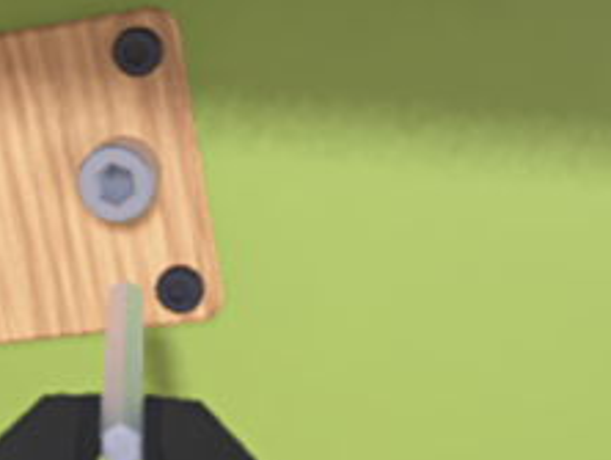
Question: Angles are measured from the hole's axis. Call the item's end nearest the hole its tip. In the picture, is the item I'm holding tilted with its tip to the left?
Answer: Yes
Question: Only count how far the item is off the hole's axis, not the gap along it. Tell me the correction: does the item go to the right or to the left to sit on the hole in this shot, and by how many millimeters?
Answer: To the left, 6.2 millimeters
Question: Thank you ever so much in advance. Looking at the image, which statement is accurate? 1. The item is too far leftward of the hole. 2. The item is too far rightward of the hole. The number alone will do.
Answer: 2
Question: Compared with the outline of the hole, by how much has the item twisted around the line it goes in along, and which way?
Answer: Clockwise, 12°.
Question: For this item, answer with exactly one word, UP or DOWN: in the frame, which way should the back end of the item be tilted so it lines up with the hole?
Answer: UP
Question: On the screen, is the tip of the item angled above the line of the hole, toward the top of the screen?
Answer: Yes
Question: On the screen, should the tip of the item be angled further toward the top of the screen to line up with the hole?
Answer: No
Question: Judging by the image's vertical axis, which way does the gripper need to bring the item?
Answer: Up
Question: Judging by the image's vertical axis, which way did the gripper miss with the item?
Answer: Down
